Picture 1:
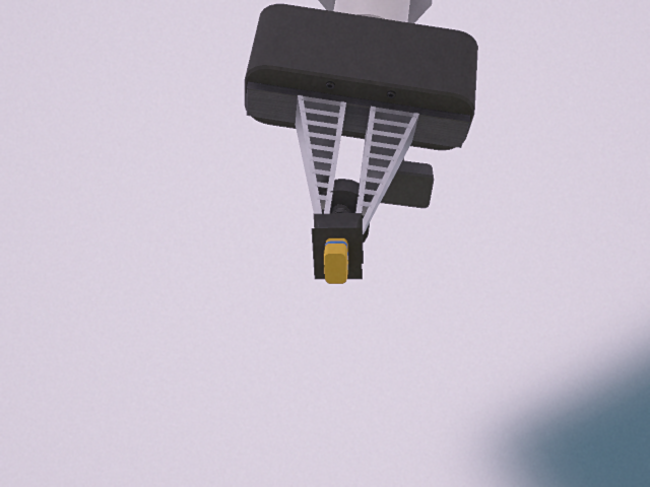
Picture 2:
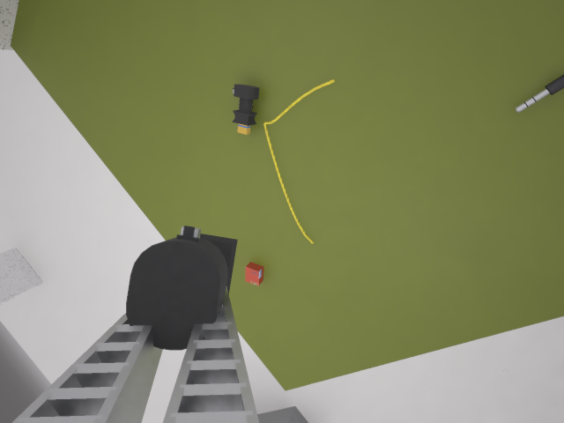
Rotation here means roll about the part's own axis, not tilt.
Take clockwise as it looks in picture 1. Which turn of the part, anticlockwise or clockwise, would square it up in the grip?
clockwise
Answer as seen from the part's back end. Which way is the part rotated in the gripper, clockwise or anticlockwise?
clockwise
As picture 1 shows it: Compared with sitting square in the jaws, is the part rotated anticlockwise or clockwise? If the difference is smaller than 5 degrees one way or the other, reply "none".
anticlockwise
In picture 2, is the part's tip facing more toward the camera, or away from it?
away
